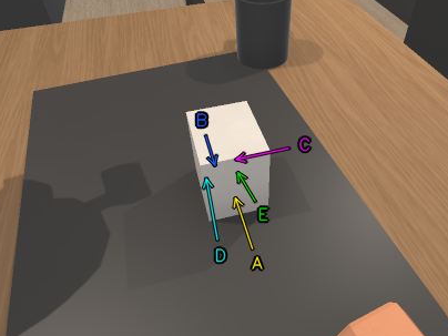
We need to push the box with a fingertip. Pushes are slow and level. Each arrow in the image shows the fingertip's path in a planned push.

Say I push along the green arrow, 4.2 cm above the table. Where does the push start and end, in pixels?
From (255, 201) to (238, 172)

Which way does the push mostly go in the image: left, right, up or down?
up

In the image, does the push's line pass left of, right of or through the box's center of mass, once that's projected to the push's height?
Through it

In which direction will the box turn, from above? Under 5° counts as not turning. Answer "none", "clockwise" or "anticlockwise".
none
